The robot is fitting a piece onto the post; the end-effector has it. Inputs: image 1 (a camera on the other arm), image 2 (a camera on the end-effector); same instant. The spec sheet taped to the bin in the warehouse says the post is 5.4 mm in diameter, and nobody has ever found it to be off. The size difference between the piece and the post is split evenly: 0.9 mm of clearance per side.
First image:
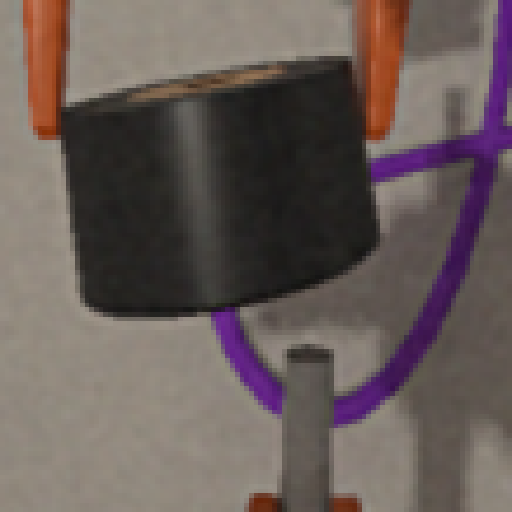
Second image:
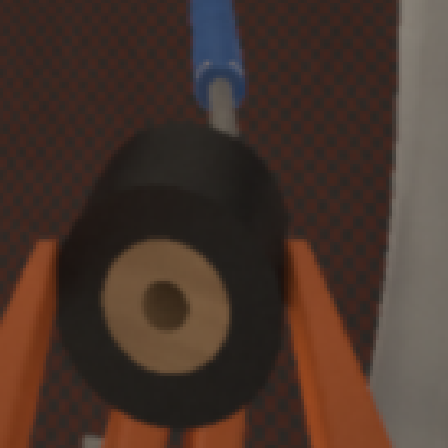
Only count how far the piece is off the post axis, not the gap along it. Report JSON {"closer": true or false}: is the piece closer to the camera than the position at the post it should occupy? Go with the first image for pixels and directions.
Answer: {"closer": false}

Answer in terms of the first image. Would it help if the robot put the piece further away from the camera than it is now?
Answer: No

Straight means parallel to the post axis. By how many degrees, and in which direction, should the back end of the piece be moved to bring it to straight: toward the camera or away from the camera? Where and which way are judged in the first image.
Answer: 3°, toward the camera

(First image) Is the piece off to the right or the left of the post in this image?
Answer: The left

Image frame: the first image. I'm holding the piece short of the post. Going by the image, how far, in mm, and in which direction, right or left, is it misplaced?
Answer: 8.7 mm, left

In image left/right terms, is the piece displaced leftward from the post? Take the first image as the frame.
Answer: Yes

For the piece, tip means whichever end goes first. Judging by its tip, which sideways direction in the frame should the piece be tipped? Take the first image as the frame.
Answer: Left

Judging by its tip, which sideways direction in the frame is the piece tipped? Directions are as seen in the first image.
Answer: Right
